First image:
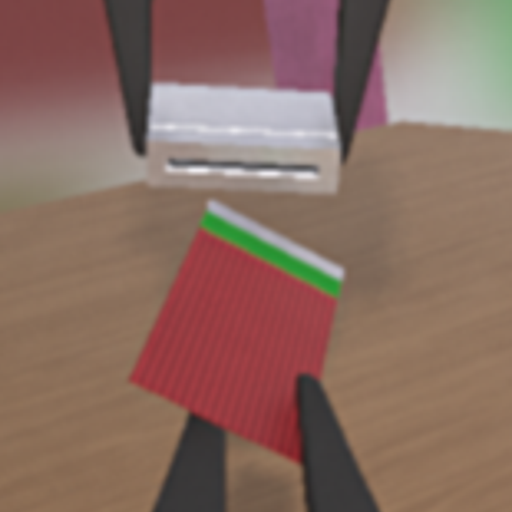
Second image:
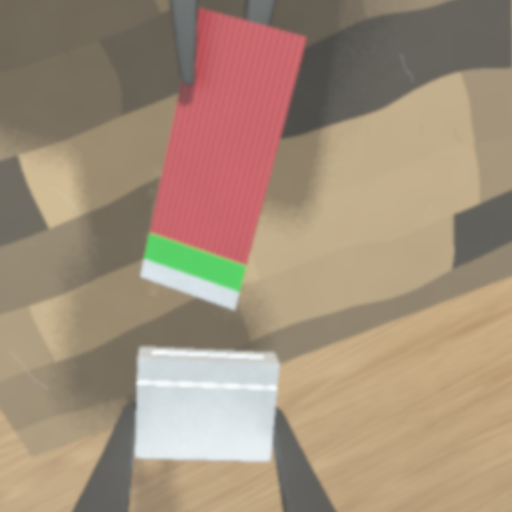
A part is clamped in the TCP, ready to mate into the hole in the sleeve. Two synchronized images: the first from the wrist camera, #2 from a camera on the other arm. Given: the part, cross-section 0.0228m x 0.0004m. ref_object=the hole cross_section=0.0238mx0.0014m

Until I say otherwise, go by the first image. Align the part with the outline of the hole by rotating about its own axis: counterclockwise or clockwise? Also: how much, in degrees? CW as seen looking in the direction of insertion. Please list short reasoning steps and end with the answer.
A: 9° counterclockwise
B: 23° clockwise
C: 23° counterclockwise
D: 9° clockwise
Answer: Across its tip, its midline runs from (214, 202) to (340, 269)
Matched to the hole, that would run from (207, 228) to (348, 244)
So it's rolled about 23° clockwise
So: C

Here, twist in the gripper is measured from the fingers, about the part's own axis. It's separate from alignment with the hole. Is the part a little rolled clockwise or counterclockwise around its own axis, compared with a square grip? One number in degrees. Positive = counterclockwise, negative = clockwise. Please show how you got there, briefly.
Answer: Across its tip, its midline runs from (214, 202) to (340, 269)
Square in the fingers, that would run from (207, 228) to (348, 244)
So it's rolled about 24° clockwise
So: -24

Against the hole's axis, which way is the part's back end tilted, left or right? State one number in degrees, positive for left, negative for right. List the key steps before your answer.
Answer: Tip at (277, 236)
50 mm back along its center line: (223, 401)
If it were straight, that would be at (294, 428)
The difference has a component of 68.2 px left
At about 8.25 px/mm, that's 68.2 / 8.25 = 8.3 mm
Its back end leans asin(8.3 / 50) = 10° that way, so its tip points right
So: 10

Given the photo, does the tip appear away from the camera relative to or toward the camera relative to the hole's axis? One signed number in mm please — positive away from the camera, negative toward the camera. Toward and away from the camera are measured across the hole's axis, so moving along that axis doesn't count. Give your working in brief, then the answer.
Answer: The first image: tip at (277, 236), hole at (243, 167)
The second image: tip at (187, 292), hole at (208, 355)
Let g be the gap along the axis, d the offset away from the first image's camera, and s the offset to the right in the first image
s ≈ 4.6 mm
In the first image it looks 10.5 mm out along the axis: 0.42 g + 0.91 d - 0.02 s = 10.5
In the second image it looks 13.3 mm out along the axis: 0.95 g + 0.3 d - 0.05 s = 13.3
Solving: g = 12.4 mm, d = 5.9 mm
So: 5.9

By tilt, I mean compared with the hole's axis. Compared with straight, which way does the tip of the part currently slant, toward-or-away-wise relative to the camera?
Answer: Away from the camera

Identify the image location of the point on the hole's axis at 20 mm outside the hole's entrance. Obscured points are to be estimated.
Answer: (246, 226)

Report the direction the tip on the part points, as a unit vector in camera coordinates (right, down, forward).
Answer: [0.05, -0.49, 0.87]

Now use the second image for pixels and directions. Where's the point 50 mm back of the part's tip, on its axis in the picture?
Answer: (244, 50)

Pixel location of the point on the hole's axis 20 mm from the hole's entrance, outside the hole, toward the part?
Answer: (214, 264)

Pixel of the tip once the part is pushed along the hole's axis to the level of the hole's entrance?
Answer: (184, 346)

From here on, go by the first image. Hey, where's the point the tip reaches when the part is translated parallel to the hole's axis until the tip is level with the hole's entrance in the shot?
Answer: (274, 200)
